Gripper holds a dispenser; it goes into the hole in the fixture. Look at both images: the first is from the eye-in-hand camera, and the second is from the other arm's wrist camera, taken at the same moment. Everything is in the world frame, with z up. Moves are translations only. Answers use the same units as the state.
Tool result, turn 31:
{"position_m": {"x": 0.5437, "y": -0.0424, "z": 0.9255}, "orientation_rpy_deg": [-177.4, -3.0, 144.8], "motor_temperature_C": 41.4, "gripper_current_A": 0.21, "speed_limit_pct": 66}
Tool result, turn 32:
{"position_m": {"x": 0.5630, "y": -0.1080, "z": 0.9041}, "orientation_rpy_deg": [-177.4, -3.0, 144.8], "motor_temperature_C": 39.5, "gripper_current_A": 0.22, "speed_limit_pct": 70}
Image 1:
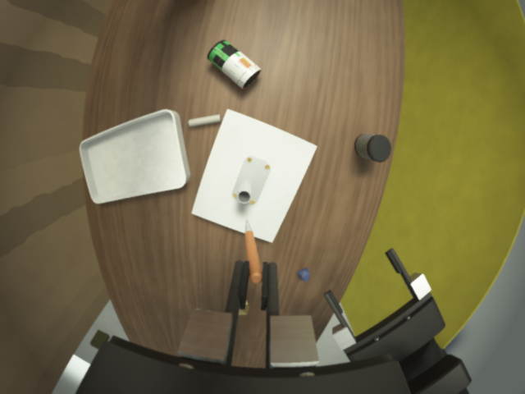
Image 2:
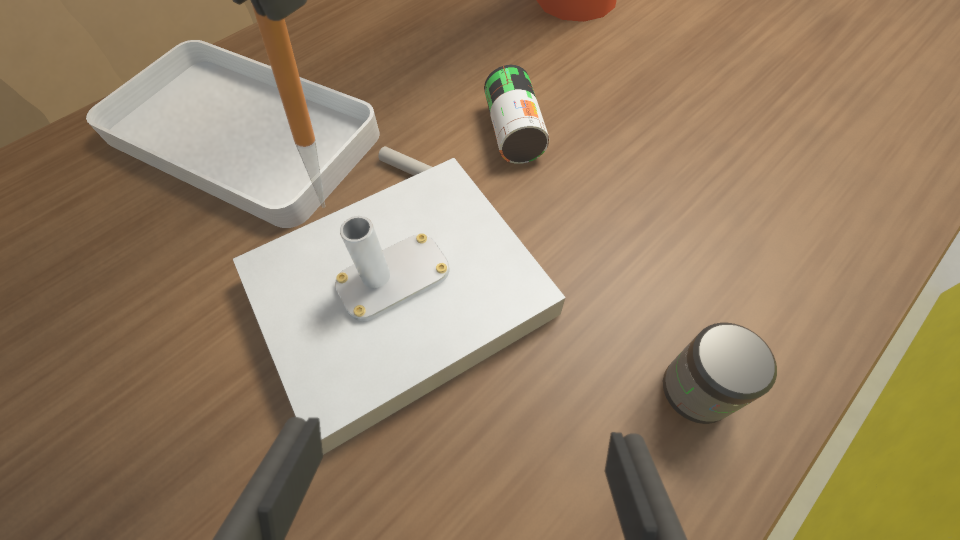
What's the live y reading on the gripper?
-0.1080
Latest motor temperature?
39.5 C
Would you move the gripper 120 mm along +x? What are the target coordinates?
{"x": 0.6830, "y": -0.1080, "z": 0.9041}
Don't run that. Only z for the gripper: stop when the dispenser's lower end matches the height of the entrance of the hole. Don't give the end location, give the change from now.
{"x": 0.0000, "y": 0.0000, "z": -0.0302}
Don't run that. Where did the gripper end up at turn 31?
{"x": 0.5437, "y": -0.0424, "z": 0.9255}
